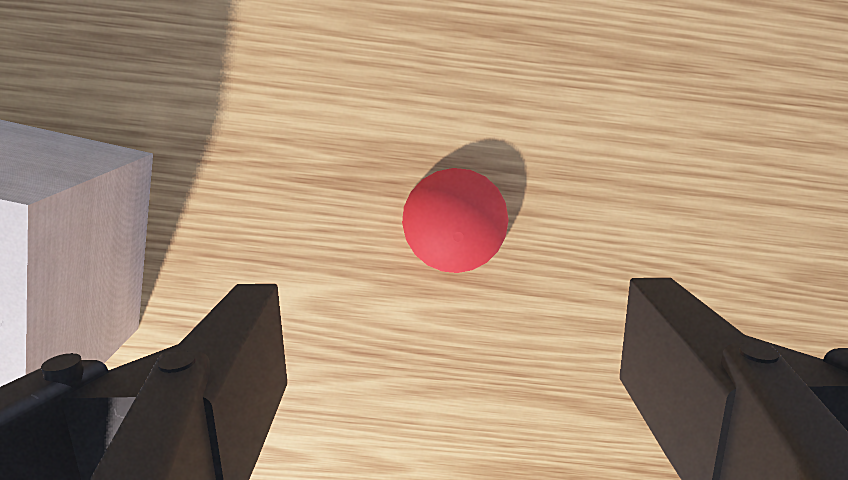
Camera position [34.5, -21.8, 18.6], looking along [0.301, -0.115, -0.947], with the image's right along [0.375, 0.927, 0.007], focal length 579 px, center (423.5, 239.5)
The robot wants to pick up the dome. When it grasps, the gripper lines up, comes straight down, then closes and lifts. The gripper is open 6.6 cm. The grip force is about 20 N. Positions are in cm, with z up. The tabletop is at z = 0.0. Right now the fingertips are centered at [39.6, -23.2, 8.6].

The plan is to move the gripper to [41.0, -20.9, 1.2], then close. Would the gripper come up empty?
Yes.

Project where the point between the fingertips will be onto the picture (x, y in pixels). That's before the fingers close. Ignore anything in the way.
[522, 234]
